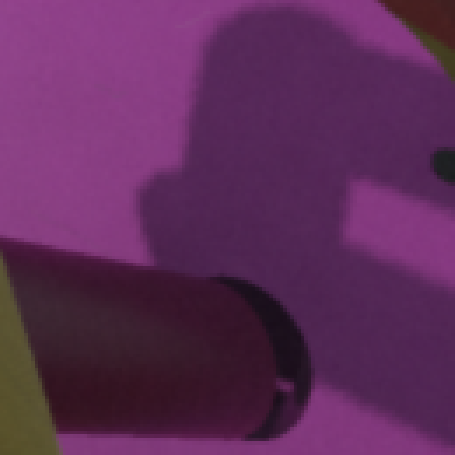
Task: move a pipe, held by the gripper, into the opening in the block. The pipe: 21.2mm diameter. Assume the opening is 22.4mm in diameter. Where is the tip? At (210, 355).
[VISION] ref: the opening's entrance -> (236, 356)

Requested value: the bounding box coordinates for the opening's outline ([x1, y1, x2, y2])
[164, 275, 312, 441]
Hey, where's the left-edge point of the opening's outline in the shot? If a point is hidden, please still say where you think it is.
(165, 351)
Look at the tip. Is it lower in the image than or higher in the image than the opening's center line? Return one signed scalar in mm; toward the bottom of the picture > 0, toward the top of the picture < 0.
-0.7
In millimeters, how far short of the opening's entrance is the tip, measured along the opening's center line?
Can't tell exactly when looking along the axis: roughly 0 to 13 mm. A look from the side would settle it.
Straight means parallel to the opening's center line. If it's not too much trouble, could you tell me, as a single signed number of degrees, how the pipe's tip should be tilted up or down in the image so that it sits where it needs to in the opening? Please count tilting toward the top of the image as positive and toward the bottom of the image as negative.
+9.8°
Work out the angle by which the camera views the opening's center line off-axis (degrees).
9.4°
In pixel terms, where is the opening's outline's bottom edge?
(250, 441)
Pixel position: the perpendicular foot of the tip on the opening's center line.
(237, 362)
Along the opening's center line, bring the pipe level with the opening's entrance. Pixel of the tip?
(209, 349)
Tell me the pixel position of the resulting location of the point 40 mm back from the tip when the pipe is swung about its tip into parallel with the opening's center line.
(214, 418)
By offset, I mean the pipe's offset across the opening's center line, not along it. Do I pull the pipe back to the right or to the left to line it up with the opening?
right
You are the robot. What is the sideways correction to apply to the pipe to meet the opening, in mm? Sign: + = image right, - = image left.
+4.0 mm
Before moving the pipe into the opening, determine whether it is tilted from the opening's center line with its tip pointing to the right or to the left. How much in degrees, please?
Right, 26.6°
